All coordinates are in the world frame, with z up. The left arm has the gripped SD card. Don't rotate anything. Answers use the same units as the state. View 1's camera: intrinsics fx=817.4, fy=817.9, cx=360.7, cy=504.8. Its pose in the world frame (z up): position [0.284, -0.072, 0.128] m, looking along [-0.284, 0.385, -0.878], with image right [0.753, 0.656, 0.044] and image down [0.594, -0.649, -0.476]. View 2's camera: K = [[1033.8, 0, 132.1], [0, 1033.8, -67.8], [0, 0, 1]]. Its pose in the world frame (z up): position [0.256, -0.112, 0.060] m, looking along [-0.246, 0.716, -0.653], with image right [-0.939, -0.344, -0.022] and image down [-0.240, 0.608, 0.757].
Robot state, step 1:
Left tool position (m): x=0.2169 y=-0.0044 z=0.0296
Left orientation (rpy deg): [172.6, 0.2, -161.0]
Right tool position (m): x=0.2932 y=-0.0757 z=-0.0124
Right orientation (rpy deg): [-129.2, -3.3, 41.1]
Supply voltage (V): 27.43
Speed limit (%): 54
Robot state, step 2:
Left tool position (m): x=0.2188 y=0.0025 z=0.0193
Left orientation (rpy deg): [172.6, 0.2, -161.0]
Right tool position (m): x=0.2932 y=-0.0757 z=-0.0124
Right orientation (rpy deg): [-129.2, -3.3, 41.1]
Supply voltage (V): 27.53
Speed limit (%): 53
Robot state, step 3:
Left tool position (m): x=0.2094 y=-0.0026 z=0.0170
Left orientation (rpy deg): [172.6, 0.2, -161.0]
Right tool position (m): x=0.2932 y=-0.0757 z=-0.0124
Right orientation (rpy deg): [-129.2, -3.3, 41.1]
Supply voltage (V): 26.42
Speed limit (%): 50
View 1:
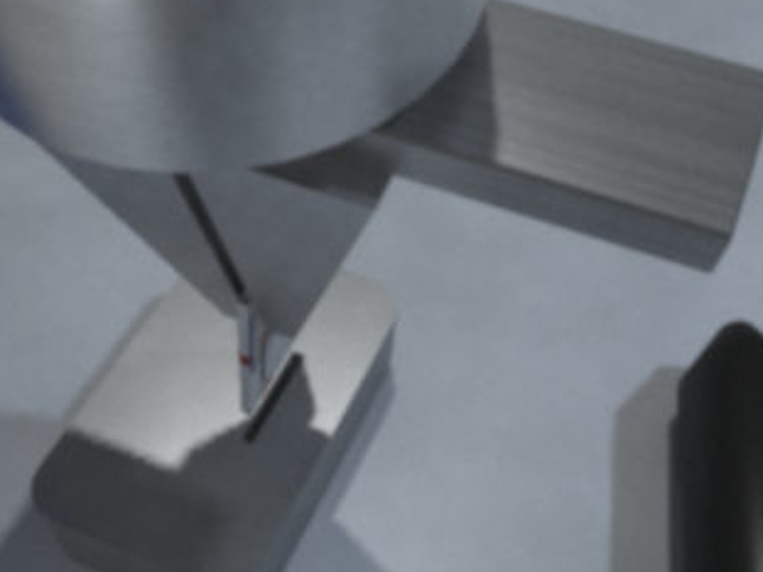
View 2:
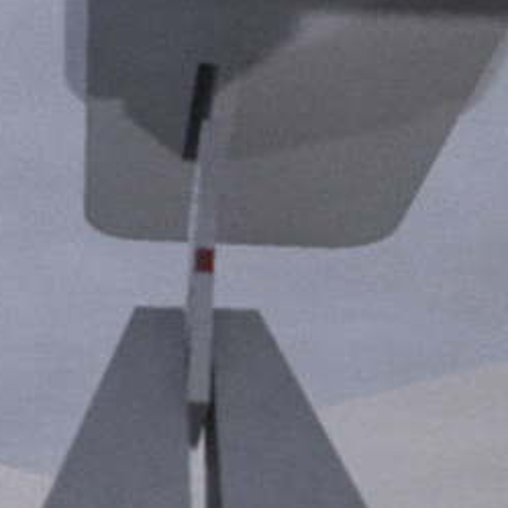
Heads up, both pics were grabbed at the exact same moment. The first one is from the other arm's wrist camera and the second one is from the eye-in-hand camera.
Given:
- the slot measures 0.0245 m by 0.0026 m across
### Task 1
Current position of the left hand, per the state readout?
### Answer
x=0.2094 y=-0.0026 z=0.0170
